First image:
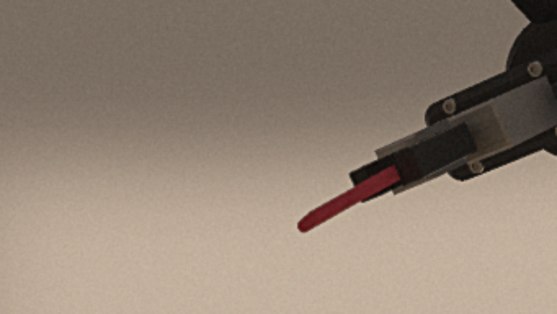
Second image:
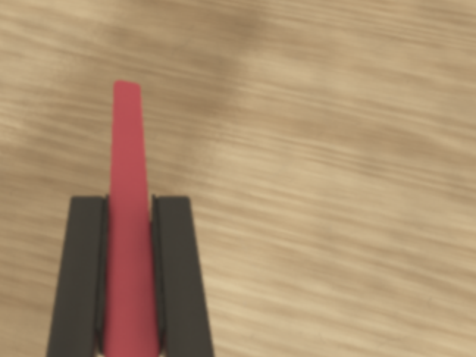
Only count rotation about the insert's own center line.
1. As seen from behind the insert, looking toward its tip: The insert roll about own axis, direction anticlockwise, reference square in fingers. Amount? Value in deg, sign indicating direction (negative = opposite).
-15
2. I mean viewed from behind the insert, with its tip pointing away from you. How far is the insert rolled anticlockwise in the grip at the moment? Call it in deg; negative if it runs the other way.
-15
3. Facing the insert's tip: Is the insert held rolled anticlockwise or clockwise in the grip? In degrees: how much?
15° anticlockwise
